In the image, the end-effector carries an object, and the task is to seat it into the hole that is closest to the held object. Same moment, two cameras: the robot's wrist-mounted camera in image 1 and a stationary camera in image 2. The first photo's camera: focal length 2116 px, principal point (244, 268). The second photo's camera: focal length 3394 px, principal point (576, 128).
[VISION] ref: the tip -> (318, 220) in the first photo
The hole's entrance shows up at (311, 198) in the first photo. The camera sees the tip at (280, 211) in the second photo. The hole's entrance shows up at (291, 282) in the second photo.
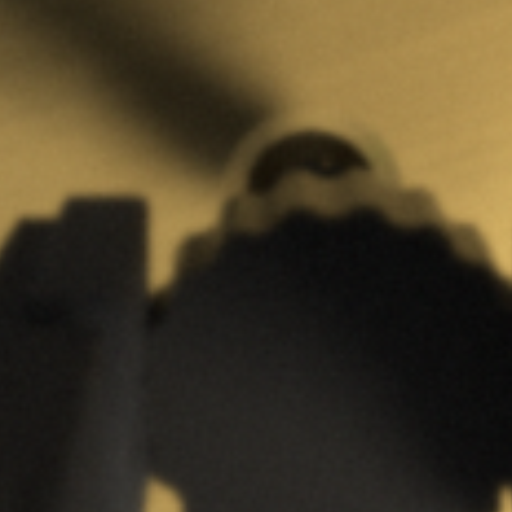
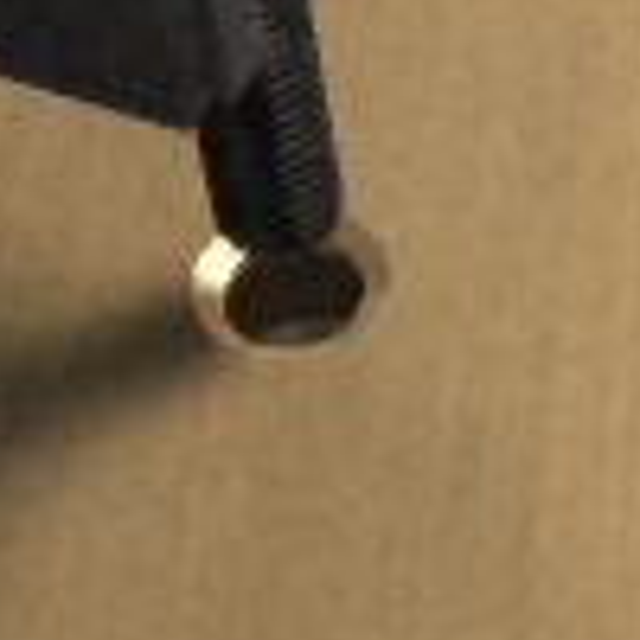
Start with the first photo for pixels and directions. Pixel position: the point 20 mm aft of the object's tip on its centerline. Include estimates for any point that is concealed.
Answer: (326, 287)

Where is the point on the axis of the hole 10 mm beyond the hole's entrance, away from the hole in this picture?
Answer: (315, 227)

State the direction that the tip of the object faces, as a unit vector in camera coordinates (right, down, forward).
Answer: [0.01, -0.26, 0.97]

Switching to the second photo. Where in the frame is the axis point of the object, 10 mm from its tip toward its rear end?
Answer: (262, 121)

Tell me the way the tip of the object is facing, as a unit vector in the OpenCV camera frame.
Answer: [0.07, 0.67, 0.74]

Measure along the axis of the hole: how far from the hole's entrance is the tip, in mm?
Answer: 7.8 mm

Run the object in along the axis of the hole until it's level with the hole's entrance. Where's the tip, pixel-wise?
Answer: (293, 278)

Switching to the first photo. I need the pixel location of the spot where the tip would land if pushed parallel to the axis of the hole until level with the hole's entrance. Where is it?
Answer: (316, 198)

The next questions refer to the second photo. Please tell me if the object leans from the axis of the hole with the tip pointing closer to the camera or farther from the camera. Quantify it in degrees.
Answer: 0°

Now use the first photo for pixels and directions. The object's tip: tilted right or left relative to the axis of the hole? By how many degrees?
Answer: 0°

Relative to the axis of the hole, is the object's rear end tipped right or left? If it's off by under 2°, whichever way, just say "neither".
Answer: neither
